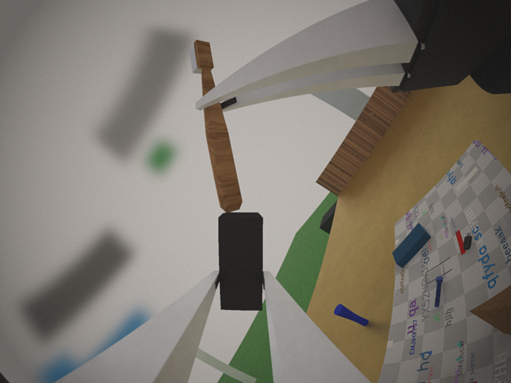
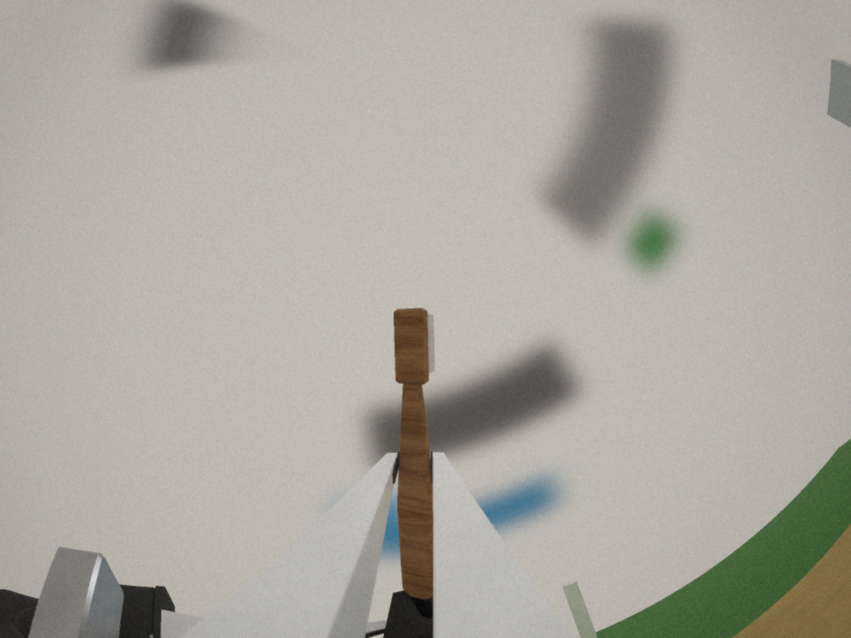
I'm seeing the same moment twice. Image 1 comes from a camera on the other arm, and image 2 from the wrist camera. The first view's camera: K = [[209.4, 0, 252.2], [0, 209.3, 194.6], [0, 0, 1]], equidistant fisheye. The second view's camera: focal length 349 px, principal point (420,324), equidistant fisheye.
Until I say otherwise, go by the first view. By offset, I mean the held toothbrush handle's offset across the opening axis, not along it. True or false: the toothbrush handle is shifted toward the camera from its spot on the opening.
False
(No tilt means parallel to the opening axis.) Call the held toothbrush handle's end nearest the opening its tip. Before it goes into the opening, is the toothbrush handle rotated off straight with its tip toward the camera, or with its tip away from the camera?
It's rotated with its tip away from the camera.
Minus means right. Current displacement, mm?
4.5 mm
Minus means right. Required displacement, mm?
-4.5 mm
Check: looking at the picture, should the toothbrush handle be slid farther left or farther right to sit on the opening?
Farther right
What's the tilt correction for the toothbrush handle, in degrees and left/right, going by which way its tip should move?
12° left
